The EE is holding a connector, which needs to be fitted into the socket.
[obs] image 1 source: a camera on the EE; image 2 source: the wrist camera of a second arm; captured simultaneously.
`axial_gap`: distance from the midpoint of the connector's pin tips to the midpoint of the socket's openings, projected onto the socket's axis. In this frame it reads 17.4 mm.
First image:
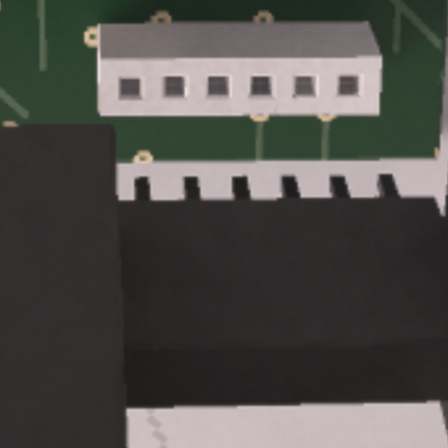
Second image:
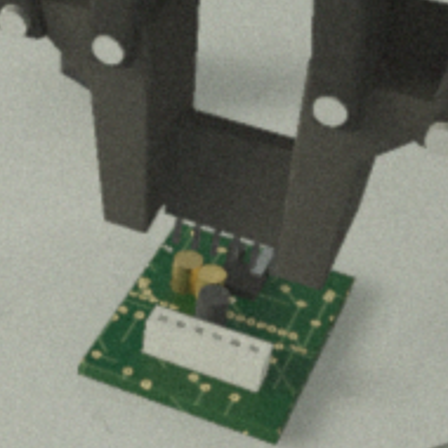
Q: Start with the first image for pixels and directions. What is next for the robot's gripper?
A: It's lined up and straight, so push it straight in.
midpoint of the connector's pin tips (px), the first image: [263, 182]
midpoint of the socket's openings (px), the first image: [240, 86]
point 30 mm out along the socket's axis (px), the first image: [279, 269]
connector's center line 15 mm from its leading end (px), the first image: [286, 286]
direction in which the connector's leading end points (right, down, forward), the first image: [-0.07, -0.35, 0.93]
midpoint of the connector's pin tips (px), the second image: [223, 257]
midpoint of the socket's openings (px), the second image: [209, 332]
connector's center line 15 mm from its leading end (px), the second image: [235, 185]
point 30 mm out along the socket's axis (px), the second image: [232, 197]
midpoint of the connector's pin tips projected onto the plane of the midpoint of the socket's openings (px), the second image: [210, 332]
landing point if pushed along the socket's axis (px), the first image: [242, 85]

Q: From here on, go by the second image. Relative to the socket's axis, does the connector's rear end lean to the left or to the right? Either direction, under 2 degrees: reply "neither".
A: neither
